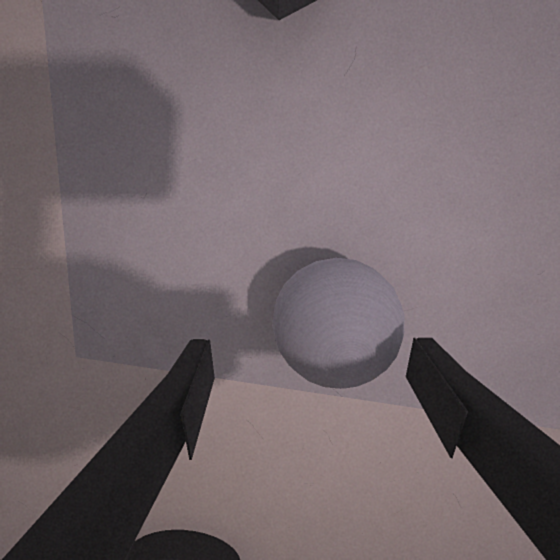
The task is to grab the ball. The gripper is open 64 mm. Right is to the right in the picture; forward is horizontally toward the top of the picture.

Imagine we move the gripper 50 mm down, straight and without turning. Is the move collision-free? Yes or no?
No
